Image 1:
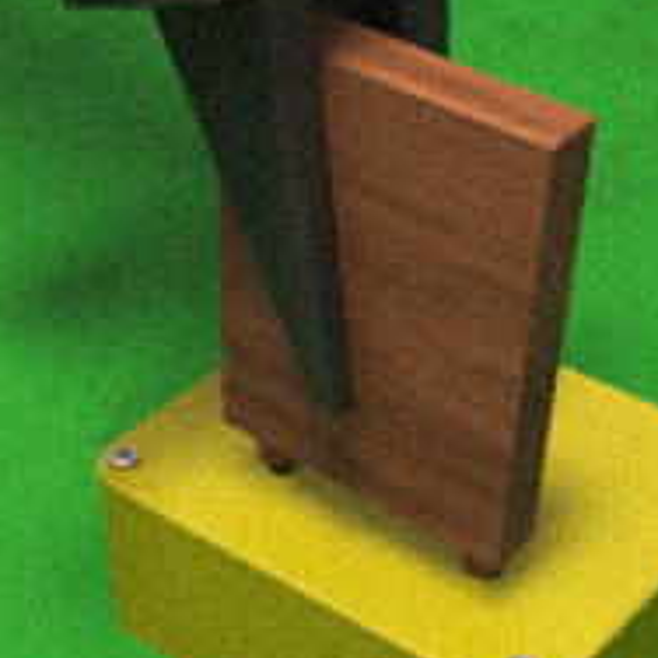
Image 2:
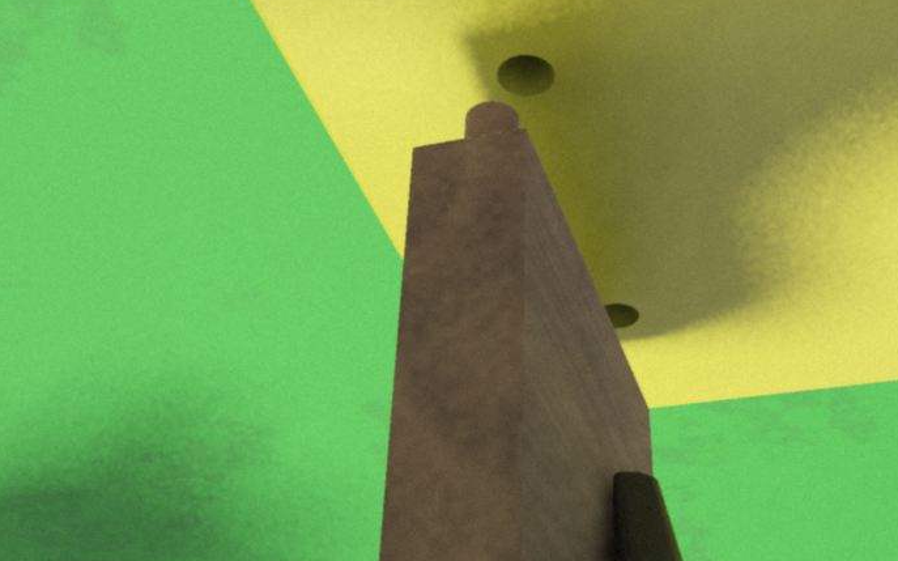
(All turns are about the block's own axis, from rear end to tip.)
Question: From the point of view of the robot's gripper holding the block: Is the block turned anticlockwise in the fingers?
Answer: Yes

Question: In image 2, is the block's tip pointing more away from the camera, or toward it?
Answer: Away
